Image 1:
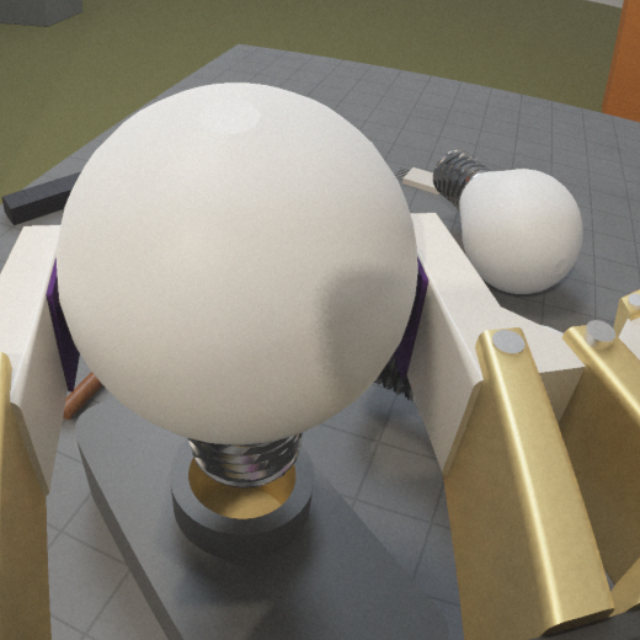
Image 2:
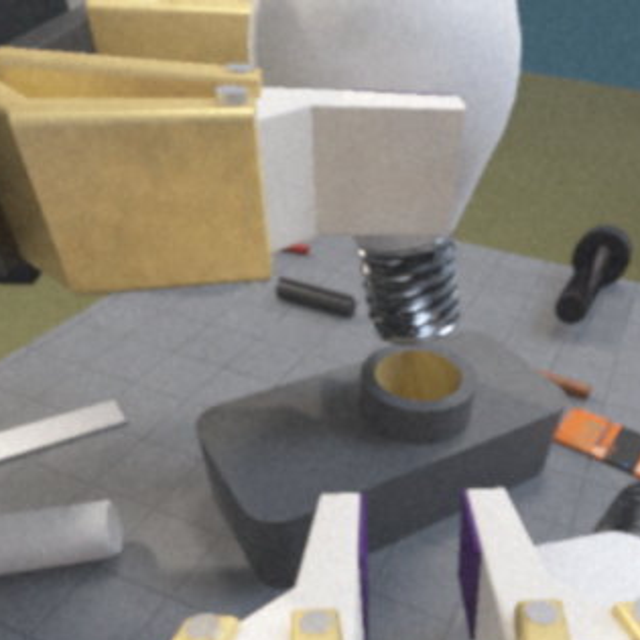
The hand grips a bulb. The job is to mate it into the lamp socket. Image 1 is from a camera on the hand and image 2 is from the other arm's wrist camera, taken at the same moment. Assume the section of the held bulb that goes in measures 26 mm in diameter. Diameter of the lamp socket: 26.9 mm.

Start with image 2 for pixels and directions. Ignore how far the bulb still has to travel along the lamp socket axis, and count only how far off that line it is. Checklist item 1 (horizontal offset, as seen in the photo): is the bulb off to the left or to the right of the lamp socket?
Left

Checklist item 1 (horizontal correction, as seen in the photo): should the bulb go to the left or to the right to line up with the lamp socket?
Right

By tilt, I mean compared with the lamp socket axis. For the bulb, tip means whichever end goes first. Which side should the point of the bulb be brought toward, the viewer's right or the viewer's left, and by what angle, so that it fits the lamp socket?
The viewer's left, 11°

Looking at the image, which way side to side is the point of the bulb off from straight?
Right

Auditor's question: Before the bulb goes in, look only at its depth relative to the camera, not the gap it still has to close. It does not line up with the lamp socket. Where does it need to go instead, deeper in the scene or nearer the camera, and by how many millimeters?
Deeper in the scene, 1 mm

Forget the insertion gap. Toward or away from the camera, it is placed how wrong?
Too much toward the camera

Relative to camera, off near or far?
Near
